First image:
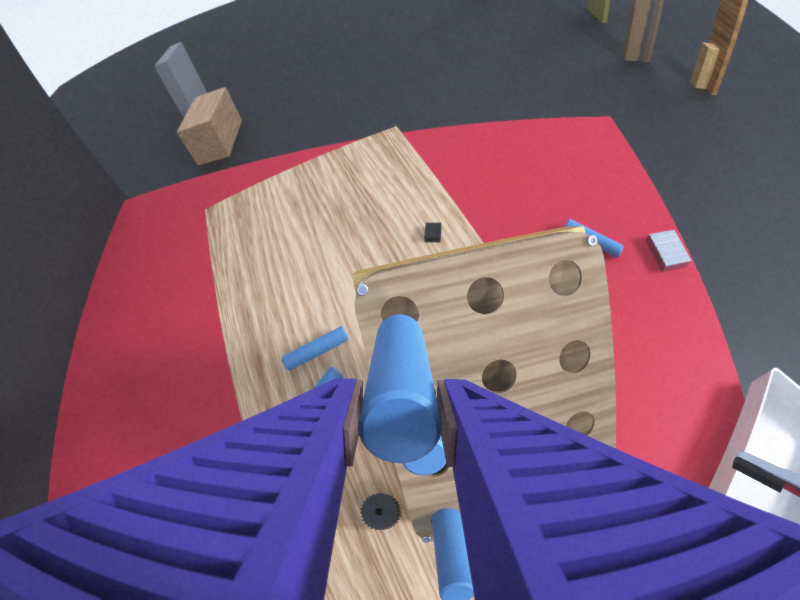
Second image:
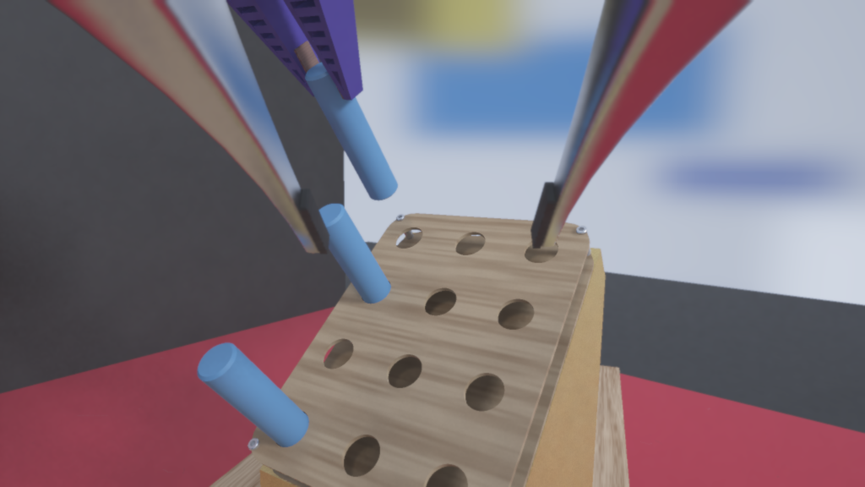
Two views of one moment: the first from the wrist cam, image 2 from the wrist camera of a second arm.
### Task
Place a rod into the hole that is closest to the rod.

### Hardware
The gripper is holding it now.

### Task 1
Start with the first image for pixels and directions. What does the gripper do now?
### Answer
It's lined up and straight, so guide it straight in.
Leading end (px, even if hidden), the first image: [399, 336]
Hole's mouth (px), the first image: [399, 315]
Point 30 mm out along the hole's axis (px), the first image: [399, 331]
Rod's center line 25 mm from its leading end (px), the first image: [399, 357]
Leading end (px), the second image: [384, 191]
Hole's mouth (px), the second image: [408, 237]
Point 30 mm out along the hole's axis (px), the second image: [388, 198]
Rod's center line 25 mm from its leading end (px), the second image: [364, 153]
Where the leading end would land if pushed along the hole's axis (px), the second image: [408, 238]
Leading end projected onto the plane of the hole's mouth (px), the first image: [399, 315]
